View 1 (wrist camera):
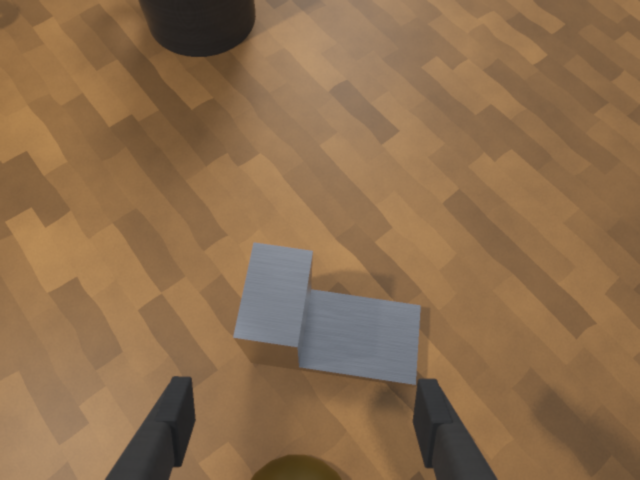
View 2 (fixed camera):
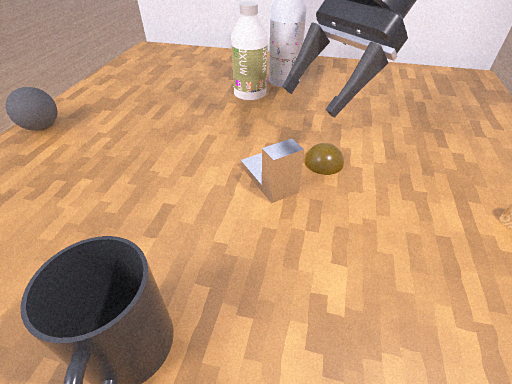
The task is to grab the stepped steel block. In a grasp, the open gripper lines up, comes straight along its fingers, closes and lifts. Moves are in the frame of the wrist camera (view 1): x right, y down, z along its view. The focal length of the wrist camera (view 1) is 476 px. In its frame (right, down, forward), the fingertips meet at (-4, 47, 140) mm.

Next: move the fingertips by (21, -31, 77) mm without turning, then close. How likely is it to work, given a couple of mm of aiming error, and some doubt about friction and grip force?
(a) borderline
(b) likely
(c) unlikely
c
